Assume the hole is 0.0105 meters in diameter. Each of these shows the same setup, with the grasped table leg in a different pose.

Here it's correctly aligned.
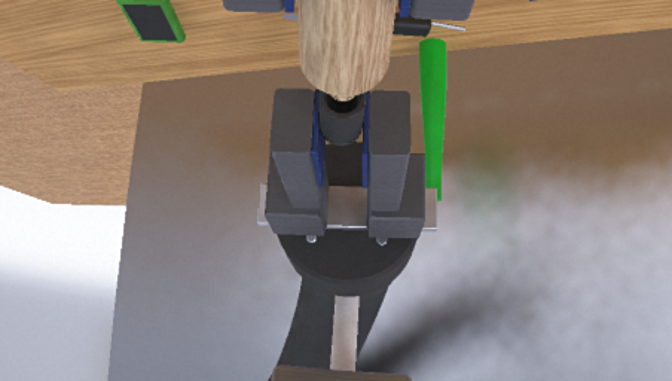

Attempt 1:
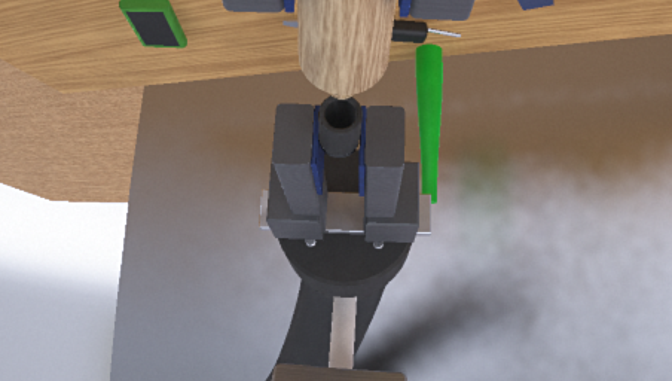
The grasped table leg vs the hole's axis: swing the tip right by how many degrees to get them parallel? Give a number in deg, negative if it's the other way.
0.2
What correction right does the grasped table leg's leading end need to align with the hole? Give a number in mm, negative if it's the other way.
0
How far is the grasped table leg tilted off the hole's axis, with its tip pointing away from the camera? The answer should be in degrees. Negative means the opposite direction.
0.3
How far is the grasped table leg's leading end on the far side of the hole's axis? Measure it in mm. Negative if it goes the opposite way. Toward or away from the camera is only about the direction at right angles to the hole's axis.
0
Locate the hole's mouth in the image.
(340, 113)
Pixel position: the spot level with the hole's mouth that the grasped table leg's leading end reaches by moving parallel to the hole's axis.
(340, 113)

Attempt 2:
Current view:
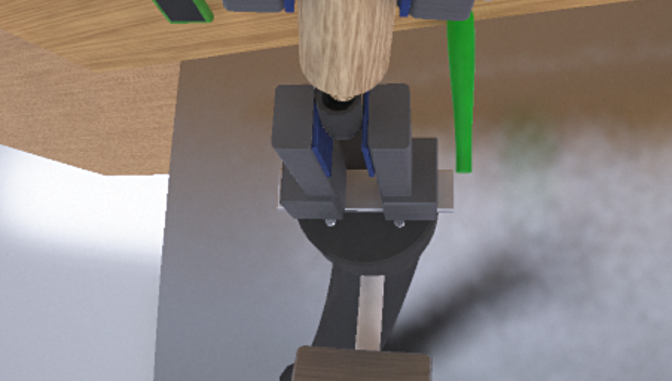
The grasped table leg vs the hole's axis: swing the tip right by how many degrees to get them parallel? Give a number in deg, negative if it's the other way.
5.1
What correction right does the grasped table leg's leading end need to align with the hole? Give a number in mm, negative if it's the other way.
-2
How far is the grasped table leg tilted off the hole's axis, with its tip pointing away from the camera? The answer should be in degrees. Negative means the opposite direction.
-2.6
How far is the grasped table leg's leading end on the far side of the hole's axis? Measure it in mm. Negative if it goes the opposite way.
-1
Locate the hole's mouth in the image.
(337, 94)
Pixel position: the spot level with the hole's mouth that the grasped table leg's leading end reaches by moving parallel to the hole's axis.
(344, 97)

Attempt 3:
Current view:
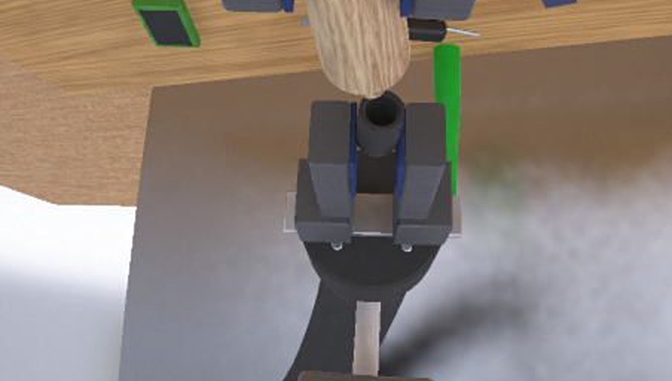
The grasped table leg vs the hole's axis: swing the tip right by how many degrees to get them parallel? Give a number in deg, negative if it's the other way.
-7.8
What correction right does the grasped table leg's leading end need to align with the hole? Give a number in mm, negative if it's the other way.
4
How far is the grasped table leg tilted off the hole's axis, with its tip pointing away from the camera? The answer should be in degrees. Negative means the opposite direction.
1.9
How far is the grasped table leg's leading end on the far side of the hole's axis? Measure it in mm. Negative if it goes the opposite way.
2
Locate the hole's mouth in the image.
(381, 110)
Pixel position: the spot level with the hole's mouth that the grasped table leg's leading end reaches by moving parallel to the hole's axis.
(369, 101)

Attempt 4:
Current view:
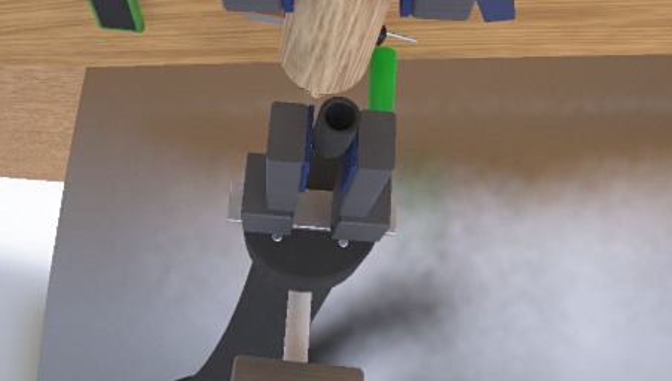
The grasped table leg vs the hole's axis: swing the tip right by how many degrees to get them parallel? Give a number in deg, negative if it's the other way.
0.0
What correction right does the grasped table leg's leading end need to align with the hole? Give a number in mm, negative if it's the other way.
11
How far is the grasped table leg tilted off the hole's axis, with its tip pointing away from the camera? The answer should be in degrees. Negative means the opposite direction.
0.0
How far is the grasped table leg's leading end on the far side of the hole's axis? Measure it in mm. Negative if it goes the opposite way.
-4
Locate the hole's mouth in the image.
(340, 115)
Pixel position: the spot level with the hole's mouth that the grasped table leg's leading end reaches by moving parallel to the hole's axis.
(305, 116)

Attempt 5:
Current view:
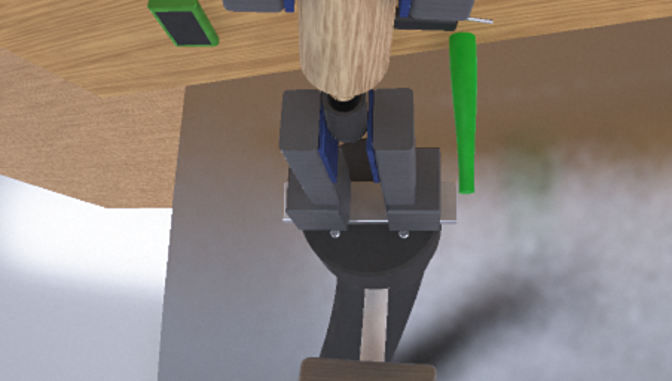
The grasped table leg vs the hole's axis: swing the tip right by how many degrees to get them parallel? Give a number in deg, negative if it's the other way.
4.9
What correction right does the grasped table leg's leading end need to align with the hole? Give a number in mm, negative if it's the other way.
0
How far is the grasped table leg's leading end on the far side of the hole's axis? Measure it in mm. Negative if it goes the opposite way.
-4
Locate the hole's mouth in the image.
(343, 96)
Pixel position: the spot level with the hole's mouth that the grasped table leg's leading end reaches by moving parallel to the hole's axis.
(346, 107)

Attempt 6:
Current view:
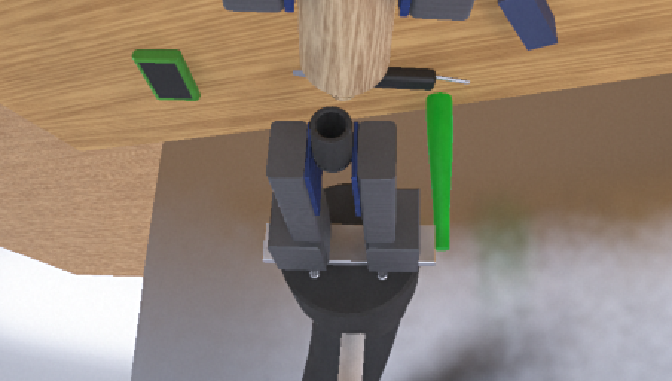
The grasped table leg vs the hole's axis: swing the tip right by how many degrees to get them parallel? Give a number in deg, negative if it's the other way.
1.9
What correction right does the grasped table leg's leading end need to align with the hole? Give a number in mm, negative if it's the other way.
-5
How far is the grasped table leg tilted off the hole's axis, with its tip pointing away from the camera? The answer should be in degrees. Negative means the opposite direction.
6.3
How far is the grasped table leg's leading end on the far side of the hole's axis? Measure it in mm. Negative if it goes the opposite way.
-2
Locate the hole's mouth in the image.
(330, 124)
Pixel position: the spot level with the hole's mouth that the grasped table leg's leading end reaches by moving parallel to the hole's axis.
(344, 129)

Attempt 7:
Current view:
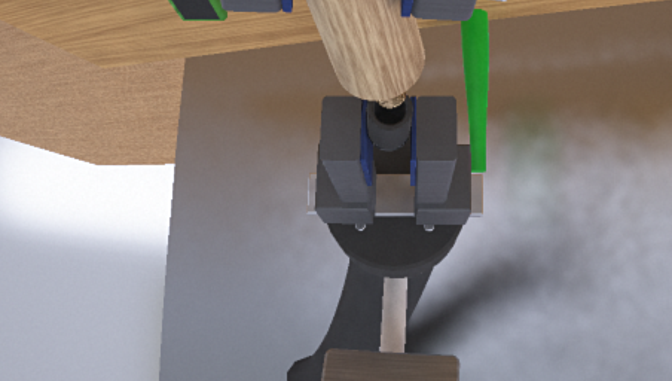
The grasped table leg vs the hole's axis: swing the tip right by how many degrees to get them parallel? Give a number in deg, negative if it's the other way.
-10.1
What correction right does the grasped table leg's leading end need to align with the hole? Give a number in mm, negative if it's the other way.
0
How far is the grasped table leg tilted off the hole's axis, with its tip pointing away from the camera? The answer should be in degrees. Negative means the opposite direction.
-6.4
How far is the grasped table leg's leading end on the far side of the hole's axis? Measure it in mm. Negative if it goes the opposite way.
0
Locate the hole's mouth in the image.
(389, 108)
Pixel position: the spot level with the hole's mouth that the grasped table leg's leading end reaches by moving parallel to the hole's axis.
(389, 108)
